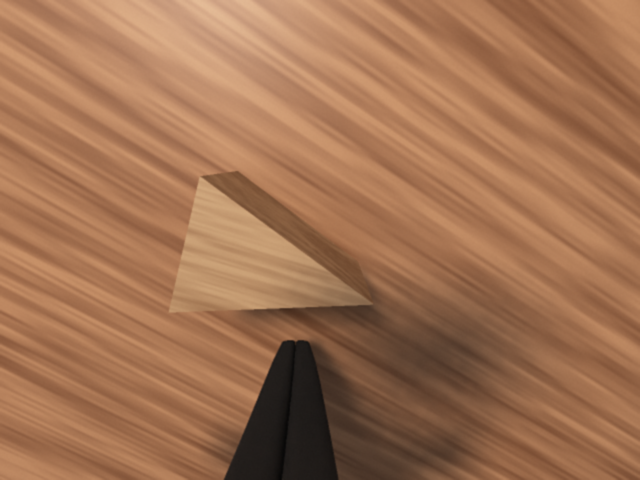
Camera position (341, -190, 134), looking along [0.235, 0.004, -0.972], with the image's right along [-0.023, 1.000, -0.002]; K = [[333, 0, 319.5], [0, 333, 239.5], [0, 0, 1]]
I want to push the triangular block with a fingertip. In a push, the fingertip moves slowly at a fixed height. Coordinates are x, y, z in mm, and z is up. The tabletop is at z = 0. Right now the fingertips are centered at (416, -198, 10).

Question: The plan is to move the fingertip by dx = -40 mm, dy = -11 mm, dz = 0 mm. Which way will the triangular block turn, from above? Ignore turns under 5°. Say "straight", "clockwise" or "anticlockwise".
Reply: straight

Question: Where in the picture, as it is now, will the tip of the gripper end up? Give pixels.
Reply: (267, 250)

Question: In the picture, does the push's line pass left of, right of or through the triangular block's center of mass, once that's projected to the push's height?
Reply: Through it

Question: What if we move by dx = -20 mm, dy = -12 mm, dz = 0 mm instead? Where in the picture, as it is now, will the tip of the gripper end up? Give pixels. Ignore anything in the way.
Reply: (266, 299)

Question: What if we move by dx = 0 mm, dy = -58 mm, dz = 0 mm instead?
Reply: (156, 341)

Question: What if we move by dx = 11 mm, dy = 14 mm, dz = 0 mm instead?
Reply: (328, 369)

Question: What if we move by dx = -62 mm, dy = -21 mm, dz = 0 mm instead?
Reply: (241, 193)

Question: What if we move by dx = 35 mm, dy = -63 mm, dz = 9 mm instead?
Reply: (140, 429)
